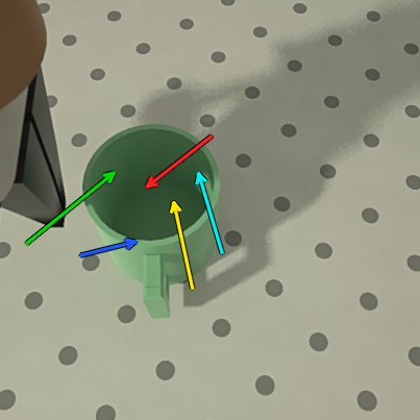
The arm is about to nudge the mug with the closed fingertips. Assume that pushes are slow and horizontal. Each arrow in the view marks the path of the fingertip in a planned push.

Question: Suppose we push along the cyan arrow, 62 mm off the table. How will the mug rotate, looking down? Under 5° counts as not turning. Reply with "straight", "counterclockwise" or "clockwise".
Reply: counterclockwise
